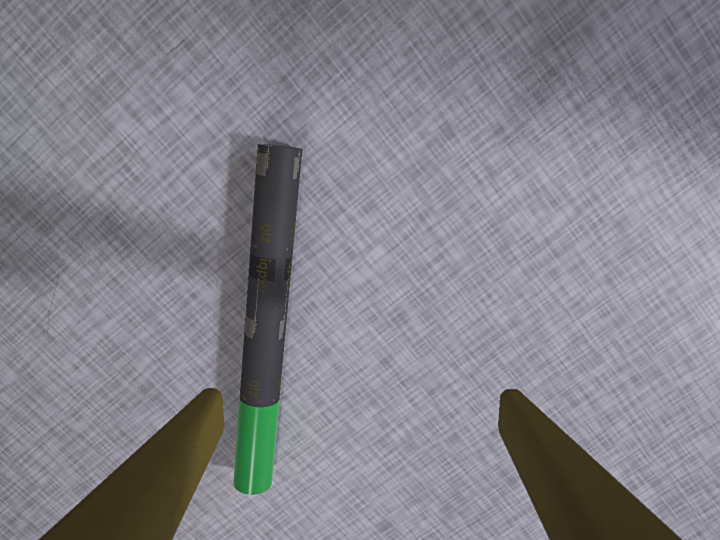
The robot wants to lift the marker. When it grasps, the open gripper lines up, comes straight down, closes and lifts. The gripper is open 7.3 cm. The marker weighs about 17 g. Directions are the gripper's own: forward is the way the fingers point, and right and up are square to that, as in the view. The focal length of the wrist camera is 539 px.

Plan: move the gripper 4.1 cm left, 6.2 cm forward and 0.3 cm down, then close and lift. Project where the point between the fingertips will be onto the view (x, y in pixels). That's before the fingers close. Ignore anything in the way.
(252, 335)

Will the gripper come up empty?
Yes

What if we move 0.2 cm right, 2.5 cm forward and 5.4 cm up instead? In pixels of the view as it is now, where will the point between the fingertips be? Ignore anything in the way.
(367, 196)

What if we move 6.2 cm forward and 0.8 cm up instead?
(361, 307)
